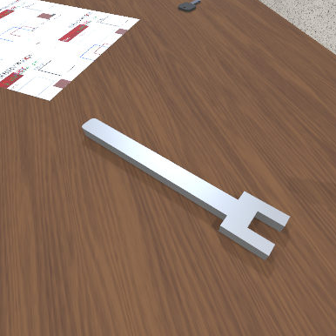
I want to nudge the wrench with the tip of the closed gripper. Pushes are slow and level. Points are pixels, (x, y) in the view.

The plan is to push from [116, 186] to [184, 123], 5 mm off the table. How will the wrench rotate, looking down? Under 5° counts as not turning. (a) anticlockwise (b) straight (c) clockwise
c
